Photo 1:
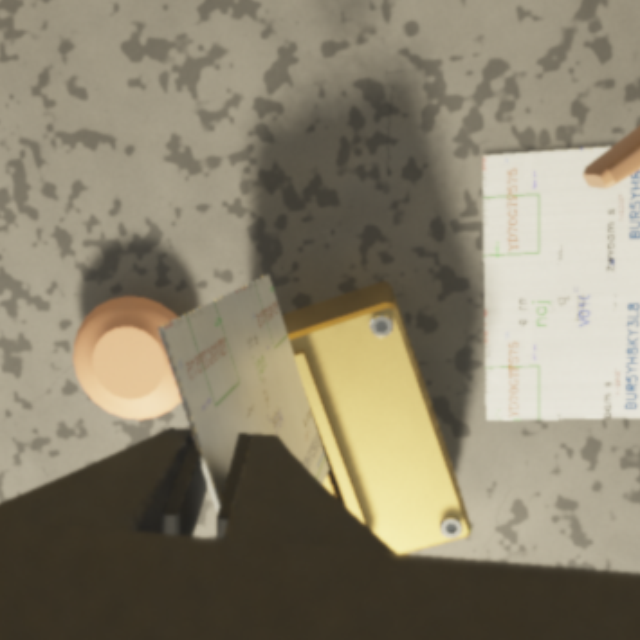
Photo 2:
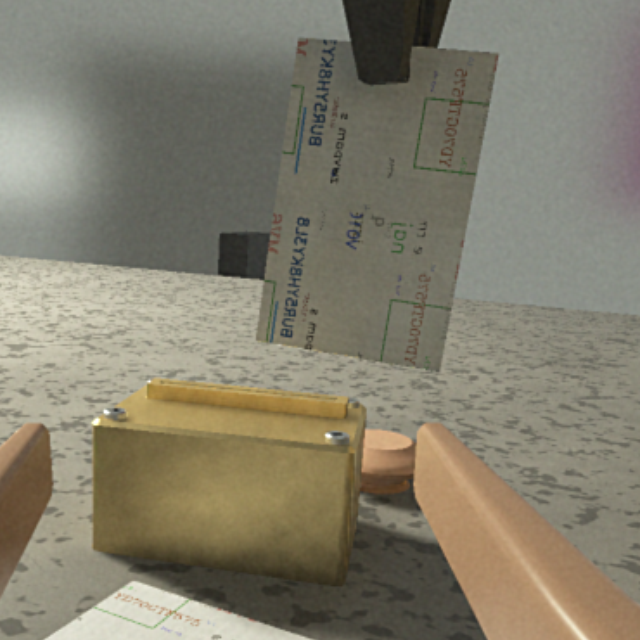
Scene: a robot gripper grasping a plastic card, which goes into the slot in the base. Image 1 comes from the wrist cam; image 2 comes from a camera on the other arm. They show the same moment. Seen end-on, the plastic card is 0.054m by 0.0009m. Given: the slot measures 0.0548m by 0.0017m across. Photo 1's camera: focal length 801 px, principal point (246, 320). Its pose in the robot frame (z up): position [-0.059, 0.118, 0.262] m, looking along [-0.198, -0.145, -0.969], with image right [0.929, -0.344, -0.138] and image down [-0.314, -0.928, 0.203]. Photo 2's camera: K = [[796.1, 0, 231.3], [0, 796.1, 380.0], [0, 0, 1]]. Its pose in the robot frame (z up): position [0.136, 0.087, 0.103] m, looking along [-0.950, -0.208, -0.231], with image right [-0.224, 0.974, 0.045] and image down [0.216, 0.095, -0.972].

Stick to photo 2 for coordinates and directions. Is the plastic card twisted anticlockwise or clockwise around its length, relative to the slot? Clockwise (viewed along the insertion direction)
Clockwise
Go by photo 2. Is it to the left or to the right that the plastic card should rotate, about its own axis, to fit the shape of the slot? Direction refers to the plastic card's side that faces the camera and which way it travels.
Right
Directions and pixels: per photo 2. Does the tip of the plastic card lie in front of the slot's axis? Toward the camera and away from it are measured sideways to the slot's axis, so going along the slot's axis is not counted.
Yes
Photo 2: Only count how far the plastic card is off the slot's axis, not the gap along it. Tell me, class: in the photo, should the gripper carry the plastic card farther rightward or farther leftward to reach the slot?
It should carry it farther leftward.
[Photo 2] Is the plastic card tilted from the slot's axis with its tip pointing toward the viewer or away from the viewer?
Toward
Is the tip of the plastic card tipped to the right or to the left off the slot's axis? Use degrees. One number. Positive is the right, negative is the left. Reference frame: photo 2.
-5
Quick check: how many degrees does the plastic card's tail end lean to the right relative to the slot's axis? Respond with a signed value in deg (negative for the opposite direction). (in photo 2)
5
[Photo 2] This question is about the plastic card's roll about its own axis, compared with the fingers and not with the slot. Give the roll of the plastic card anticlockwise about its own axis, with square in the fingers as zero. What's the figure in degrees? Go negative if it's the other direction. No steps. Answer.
21
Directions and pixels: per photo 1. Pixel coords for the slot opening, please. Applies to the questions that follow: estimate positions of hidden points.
(324, 457)
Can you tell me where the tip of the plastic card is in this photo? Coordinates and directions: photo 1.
(297, 372)
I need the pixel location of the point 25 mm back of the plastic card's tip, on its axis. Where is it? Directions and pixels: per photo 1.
(280, 395)
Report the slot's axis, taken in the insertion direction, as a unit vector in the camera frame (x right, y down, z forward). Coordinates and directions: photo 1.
[0.14, -0.20, 0.97]
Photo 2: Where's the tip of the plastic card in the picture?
(345, 355)
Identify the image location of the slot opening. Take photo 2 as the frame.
(246, 390)
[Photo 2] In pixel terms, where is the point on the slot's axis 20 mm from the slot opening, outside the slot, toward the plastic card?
(250, 325)
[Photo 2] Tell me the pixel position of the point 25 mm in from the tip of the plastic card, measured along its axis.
(359, 270)
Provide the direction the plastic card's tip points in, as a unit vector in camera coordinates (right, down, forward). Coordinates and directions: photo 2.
[-0.13, 0.97, 0.19]
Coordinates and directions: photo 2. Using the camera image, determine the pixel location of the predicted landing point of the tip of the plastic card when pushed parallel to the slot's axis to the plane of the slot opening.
(341, 402)
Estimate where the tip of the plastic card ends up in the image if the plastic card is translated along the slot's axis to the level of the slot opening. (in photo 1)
(301, 359)
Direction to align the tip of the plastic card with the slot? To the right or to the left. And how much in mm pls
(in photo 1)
11.5 mm right
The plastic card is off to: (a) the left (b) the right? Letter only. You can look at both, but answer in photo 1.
a
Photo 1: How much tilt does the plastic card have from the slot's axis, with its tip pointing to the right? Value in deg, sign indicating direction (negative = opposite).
5
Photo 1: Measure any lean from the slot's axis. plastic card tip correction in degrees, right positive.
-5
